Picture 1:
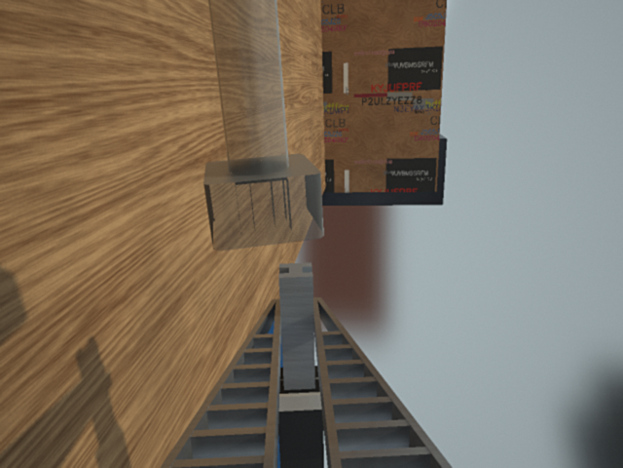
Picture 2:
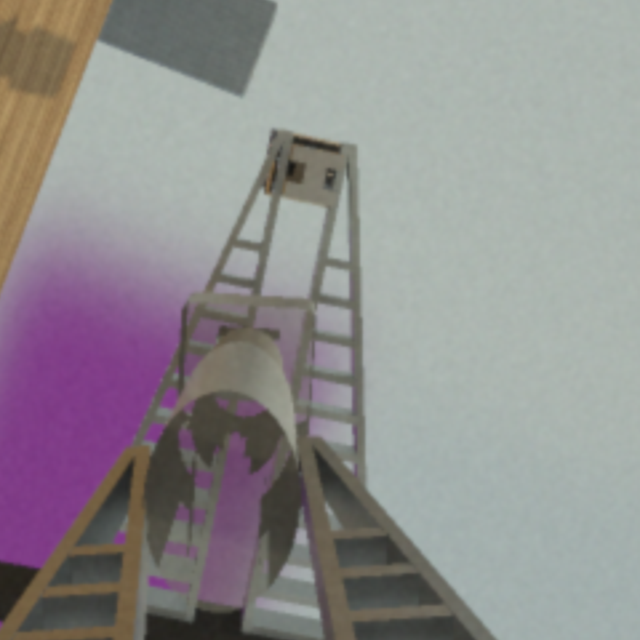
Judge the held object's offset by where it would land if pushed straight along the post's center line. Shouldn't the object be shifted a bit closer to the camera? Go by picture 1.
No

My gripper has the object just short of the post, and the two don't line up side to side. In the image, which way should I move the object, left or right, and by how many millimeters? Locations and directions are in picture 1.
Right, 6.8 mm

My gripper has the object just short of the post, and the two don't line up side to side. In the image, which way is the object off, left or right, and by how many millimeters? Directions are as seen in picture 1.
Left, 6.8 mm

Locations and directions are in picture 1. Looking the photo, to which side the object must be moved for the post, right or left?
Right

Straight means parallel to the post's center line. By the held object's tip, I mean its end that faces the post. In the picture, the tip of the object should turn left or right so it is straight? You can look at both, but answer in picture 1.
left

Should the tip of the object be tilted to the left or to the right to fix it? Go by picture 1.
The tip should be tilted to the left.

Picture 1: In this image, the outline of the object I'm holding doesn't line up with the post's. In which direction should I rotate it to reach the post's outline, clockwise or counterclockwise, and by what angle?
Clockwise, 8°.

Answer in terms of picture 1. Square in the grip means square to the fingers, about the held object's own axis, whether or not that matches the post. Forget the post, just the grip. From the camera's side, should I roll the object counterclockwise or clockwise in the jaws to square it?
counterclockwise

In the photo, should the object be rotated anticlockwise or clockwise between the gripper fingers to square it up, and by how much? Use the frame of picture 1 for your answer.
It should be rotated 6° anticlockwise between the fingers.
